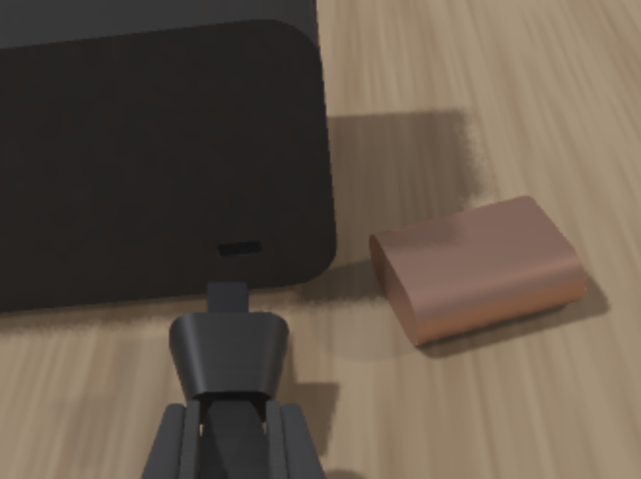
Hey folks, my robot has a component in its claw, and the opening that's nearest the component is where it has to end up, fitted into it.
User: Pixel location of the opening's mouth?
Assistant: (239, 249)
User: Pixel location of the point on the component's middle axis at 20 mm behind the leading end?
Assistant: (229, 368)
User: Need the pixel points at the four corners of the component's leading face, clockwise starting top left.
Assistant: (206, 281), (247, 281), (247, 289), (206, 290)
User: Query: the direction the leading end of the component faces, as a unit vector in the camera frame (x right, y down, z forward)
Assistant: [-0.03, -0.59, 0.80]
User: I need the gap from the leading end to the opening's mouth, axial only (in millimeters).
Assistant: 9.7
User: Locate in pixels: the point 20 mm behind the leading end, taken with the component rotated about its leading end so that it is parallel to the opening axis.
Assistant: (226, 369)
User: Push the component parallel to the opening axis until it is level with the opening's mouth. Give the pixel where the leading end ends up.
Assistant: (227, 250)
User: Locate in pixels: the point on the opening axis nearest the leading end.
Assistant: (240, 284)
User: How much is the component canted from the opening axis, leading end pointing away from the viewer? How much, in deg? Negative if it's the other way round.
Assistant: +0.3
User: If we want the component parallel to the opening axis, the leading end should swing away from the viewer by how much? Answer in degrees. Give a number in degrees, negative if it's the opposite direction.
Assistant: -0.3
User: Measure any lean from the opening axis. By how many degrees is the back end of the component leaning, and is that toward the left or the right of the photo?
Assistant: 1.7°, toward the right.
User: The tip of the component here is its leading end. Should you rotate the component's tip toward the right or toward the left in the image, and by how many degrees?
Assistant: Toward the right, 1.7°
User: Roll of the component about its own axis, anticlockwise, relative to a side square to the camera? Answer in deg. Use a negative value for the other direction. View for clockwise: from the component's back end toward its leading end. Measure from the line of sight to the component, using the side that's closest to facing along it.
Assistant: -2.1
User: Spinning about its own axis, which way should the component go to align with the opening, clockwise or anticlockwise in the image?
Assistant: It should go anticlockwise.
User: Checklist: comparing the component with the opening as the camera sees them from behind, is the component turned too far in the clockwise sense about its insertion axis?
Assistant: Yes
